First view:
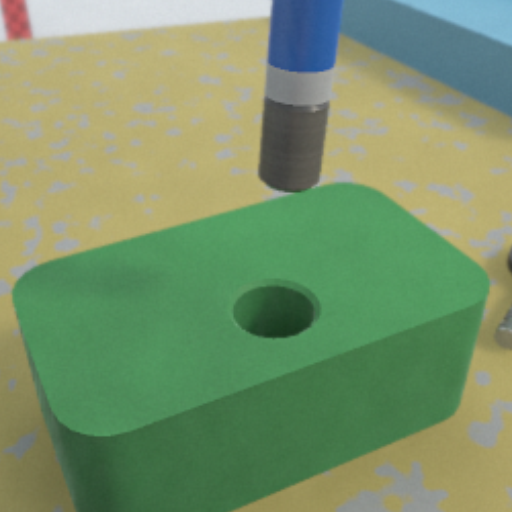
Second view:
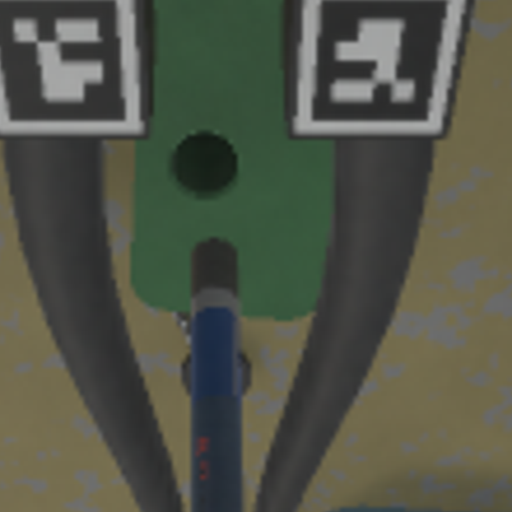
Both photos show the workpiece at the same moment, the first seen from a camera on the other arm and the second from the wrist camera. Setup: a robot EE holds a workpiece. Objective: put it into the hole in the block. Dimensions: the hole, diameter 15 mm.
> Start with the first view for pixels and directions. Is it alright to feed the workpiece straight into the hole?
No. Tilt the workpiece's rear end 4 degrees left and 3 degrees towards the camera, pivoting on its leading end. Shift the workpiece 2 mm left and 4 mm towards the camera. Then slide it straight in.
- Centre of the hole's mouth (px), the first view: (273, 306)
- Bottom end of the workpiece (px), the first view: (288, 181)
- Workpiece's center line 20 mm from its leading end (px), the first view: (300, 60)
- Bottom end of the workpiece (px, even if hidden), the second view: (214, 253)
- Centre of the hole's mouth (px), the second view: (204, 166)
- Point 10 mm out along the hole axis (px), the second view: (204, 196)
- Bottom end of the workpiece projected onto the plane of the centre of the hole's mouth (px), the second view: (214, 182)
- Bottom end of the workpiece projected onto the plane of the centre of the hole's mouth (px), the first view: (284, 293)

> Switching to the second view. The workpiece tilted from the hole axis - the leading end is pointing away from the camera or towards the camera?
Towards

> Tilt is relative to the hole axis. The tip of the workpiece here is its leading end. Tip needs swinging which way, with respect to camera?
Away from the camera.

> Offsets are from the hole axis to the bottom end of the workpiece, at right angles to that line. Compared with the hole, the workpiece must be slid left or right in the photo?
Left

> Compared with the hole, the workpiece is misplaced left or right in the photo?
Right

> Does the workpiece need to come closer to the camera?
Yes.

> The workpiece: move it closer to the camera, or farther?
Closer
